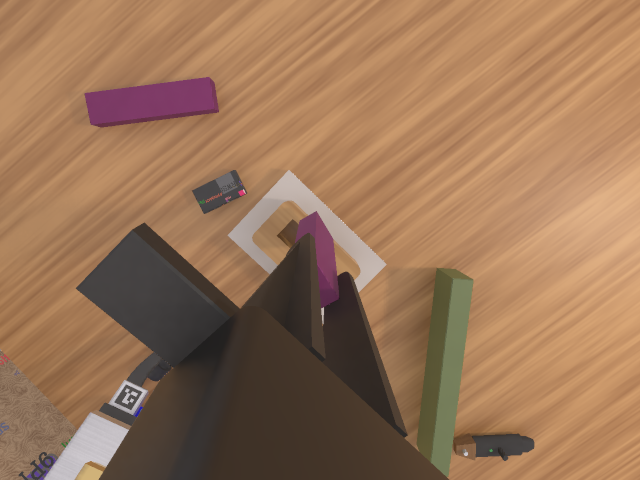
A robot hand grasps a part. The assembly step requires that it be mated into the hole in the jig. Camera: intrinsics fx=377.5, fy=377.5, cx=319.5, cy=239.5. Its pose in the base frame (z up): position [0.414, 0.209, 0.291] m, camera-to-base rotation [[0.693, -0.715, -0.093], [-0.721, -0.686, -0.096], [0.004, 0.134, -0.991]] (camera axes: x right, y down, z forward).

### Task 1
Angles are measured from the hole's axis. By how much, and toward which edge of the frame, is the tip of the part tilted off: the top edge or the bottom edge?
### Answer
10° toward the top edge
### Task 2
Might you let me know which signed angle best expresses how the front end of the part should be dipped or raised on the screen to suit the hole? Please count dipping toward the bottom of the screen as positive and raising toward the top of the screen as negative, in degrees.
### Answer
+10°
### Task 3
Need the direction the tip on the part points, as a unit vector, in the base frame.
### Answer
[0.13, 0.12, -0.99]
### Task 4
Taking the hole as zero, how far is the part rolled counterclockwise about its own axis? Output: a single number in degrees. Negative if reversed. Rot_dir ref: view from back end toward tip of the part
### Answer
-16
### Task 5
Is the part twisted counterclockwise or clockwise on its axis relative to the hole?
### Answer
clockwise
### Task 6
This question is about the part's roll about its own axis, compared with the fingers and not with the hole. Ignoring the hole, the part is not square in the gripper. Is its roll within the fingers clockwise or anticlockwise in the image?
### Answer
Clockwise
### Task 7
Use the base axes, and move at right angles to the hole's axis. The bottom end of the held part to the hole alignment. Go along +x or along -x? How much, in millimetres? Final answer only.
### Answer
-x, 15.0 mm
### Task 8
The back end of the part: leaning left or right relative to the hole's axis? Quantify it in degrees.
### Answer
0 degrees
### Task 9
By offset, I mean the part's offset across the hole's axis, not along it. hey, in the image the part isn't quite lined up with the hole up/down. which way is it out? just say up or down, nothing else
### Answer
up
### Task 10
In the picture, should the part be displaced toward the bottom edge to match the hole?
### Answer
Yes
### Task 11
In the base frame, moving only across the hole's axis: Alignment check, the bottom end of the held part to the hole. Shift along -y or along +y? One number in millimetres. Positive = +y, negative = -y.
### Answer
3.4
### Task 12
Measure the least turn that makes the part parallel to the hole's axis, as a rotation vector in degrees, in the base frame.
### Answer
[-7, 7, 0]
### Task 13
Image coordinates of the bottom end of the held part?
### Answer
(316, 229)
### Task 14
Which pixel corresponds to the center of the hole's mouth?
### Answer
(297, 239)
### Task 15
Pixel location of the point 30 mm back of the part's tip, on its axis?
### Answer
(316, 243)
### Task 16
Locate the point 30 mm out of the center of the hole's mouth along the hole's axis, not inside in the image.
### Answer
(295, 246)
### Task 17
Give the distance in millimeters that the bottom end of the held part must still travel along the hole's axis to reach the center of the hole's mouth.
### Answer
Can't tell exactly when looking along the axis: probably 0 to 22 mm. A look from the side would help.
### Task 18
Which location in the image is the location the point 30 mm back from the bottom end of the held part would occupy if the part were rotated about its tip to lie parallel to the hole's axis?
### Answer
(316, 234)
